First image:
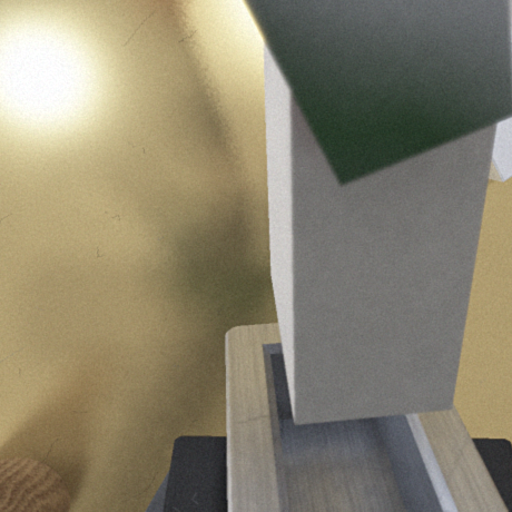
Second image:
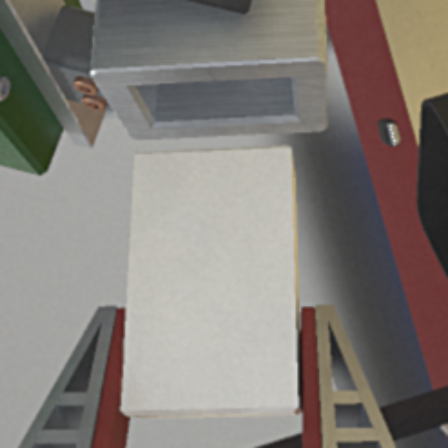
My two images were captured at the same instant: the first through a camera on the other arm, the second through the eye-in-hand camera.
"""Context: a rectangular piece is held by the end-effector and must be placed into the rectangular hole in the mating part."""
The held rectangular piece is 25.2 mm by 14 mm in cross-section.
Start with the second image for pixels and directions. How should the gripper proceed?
It's lined up and straight, so guide it straight in.

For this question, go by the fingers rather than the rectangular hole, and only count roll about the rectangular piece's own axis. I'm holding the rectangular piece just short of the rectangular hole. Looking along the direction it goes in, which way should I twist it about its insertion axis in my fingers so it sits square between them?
Clockwise

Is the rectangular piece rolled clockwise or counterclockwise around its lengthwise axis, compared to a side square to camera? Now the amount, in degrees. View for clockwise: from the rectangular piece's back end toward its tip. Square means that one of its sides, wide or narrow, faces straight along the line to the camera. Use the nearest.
Counterclockwise, 9°
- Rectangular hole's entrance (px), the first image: (343, 413)
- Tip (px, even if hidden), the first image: (345, 335)
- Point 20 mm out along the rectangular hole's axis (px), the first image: (348, 264)
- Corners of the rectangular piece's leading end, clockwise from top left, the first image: (277, 281), (376, 274), (440, 410), (301, 424)
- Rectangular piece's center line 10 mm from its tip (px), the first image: (349, 253)
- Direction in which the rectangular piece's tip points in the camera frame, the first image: [0.01, 0.88, 0.47]
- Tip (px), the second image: (219, 163)
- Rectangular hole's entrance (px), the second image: (218, 104)
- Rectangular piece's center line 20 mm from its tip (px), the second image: (217, 279)
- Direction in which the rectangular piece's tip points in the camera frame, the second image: [-0.02, -0.94, 0.33]
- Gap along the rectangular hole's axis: 11.1 mm
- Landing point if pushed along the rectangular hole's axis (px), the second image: (219, 104)
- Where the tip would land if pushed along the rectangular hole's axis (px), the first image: (342, 412)
